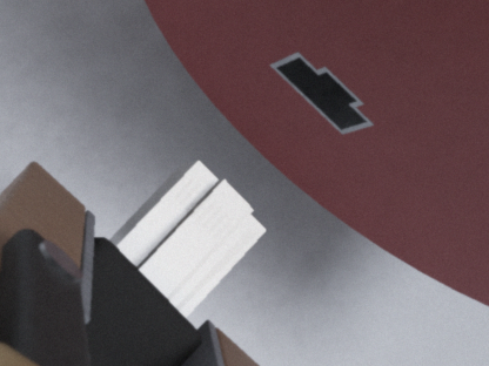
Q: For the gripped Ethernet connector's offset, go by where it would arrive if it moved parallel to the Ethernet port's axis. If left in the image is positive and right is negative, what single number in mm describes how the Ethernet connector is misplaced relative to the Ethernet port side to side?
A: +1.6 mm

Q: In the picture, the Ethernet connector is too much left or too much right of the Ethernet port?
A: Too much left

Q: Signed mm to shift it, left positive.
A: -1.6 mm

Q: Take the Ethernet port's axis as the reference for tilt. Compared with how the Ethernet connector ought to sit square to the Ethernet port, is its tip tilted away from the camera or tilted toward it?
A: Toward it

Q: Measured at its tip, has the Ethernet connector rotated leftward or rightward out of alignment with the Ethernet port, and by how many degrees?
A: Rightward, 4.5°

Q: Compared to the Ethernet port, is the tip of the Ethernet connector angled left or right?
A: Right.

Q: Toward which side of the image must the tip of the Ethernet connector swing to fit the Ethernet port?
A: Left

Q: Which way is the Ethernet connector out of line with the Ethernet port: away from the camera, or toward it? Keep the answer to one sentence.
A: It is out of line toward the camera.

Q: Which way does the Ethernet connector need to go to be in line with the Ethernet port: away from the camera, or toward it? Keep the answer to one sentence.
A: It needs to go away from the camera.

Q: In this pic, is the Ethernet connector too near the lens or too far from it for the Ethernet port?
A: Too near
